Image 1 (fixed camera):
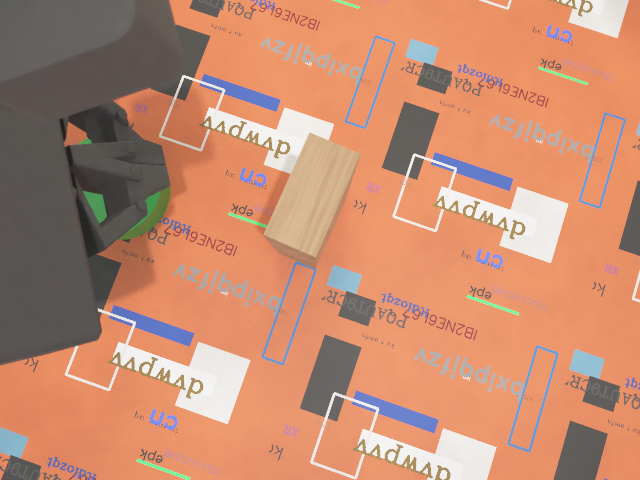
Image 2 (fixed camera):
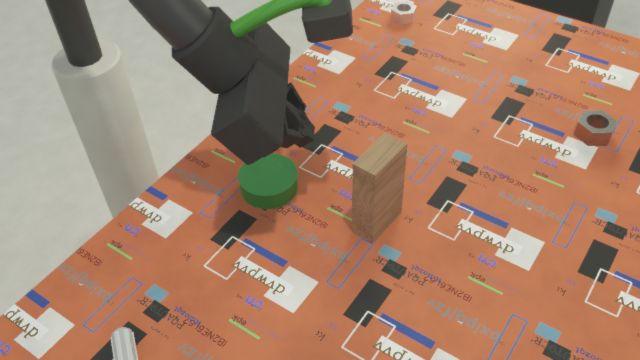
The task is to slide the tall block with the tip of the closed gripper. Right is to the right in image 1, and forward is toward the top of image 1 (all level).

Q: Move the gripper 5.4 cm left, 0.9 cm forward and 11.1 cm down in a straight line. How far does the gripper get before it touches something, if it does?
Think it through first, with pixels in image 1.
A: Path of the gripper's tip: [154, 171] to [125, 198]
Height above the table: 9.4 cm to -1.7 cm
After 7.8 cm, a finger hits the cylinder at [125, 196].
Answer: About 7.8 cm
